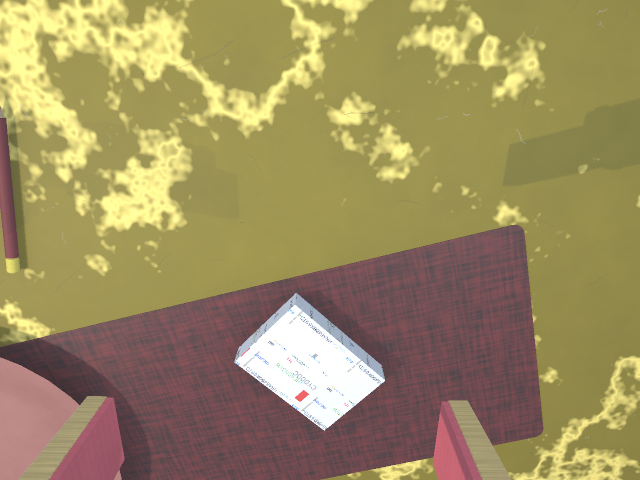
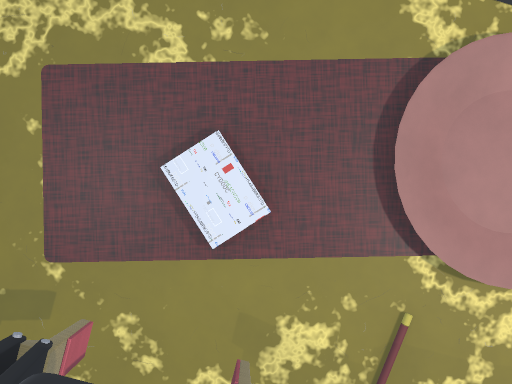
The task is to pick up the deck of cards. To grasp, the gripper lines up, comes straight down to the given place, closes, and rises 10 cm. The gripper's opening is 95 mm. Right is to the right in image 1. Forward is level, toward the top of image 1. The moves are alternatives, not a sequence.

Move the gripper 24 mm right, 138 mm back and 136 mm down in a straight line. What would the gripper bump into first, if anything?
Nothing

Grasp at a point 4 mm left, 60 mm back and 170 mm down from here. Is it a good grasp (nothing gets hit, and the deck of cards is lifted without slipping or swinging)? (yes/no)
no

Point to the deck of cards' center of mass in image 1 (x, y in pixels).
(310, 363)

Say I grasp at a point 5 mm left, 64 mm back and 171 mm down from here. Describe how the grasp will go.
The fingers miss it, and close on air.

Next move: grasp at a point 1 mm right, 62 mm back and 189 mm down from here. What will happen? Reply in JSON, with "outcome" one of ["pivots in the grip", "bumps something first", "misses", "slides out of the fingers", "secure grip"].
{"outcome": "slides out of the fingers"}

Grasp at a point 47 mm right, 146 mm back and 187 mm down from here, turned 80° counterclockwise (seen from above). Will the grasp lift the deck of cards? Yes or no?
No
